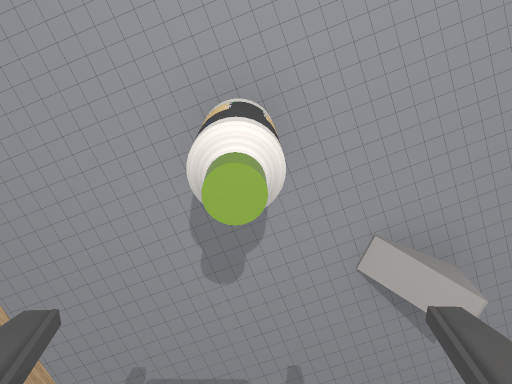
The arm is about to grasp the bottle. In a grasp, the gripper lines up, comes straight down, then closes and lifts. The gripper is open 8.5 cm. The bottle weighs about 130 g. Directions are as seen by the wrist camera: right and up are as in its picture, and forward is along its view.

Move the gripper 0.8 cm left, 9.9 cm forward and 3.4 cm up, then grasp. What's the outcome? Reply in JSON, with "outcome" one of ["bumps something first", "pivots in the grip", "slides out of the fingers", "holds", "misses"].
{"outcome": "holds"}
